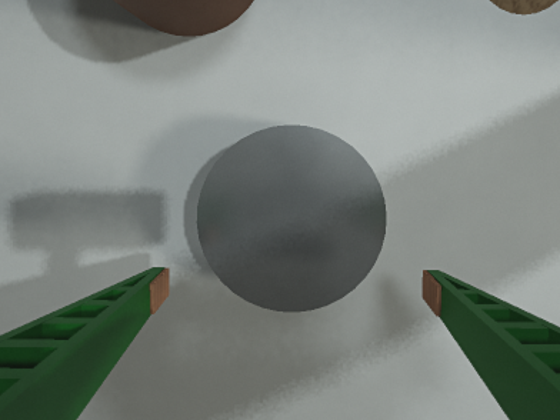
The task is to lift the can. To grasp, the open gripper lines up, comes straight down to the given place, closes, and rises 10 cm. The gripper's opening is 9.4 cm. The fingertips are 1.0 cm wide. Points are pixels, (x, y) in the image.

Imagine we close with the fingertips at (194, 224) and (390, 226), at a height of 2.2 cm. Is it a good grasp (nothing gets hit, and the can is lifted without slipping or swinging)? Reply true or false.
true
